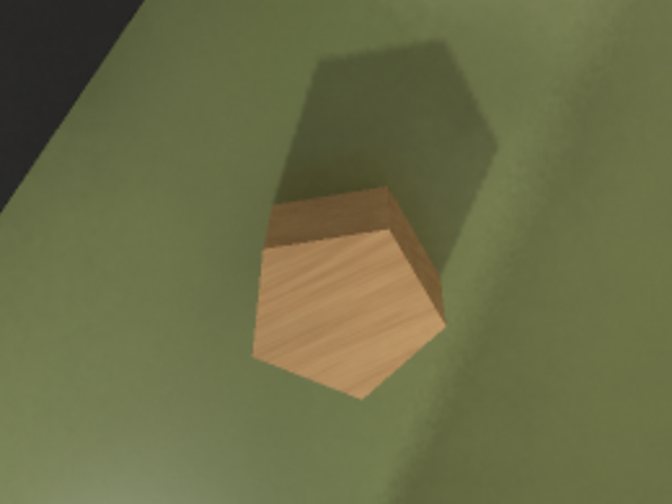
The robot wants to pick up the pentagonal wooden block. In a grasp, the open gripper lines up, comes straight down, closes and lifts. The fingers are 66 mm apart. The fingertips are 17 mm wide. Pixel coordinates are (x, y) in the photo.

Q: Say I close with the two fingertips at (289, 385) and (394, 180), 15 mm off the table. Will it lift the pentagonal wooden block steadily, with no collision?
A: Yes.
